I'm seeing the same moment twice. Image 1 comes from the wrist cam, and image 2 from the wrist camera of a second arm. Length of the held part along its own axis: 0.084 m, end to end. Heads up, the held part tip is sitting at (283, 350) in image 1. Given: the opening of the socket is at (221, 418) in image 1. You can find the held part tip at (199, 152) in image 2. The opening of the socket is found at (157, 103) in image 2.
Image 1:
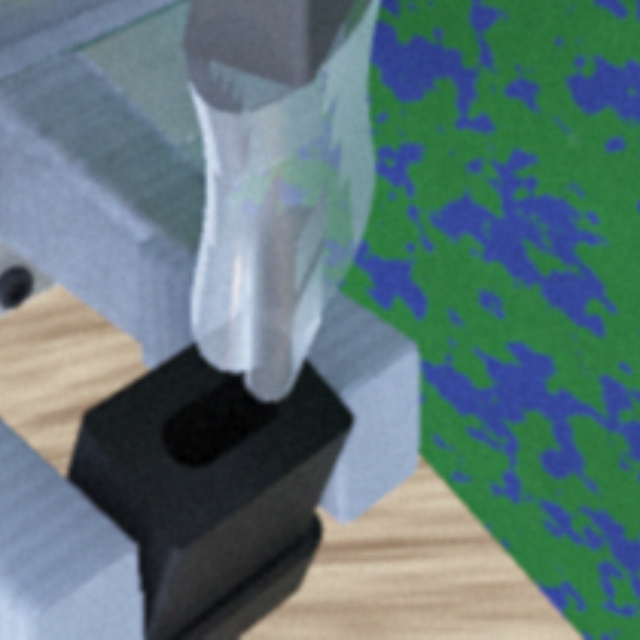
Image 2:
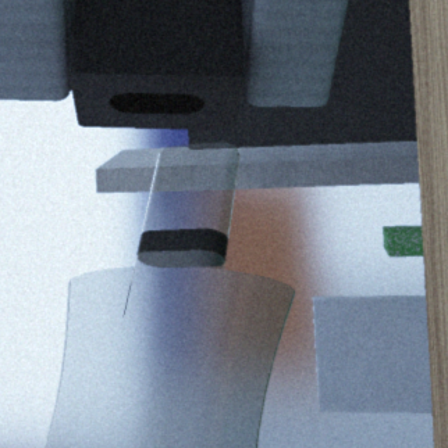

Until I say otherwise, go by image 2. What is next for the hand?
Swing the held part's back end 10 degrees to the right and 7 degrees away from the viewer, pivoting on its tip. Roll it 27 degrees clockwise, as seen from its back end. Move the held part 4.6 mm to the left. Then guide it straight in.
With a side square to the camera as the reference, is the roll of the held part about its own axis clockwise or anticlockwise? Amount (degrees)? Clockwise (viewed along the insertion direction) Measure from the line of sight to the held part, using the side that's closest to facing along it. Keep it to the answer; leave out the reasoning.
28 degrees anticlockwise
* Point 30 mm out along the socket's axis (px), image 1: (310, 172)
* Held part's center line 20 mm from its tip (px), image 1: (288, 188)
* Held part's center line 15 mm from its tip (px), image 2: (174, 287)
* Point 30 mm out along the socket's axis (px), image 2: (150, 400)
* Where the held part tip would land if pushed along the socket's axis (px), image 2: (198, 105)
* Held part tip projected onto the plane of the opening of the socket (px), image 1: (267, 390)
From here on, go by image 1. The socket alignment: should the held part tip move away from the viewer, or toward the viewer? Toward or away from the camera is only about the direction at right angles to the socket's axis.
Toward
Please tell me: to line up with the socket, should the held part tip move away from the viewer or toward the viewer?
Toward
